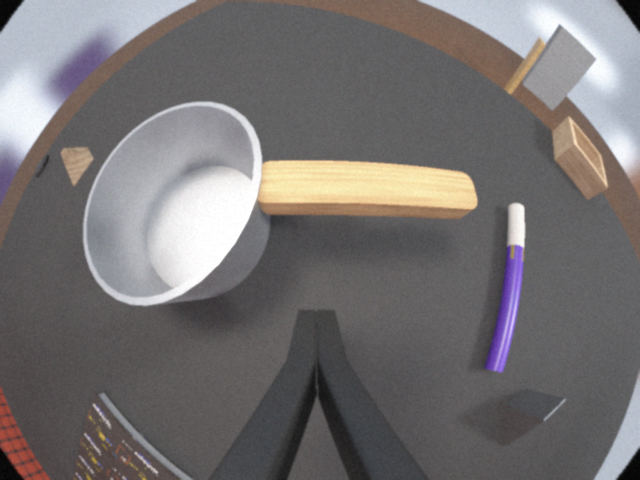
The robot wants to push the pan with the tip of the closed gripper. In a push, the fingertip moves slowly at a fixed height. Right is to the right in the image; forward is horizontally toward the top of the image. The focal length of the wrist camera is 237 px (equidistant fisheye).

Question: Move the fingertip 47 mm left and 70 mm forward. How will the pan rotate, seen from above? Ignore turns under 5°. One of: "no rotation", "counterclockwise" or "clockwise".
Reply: counterclockwise

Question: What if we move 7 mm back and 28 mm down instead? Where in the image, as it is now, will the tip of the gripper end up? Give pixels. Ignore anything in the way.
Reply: (316, 338)

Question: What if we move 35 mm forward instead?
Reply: (316, 251)
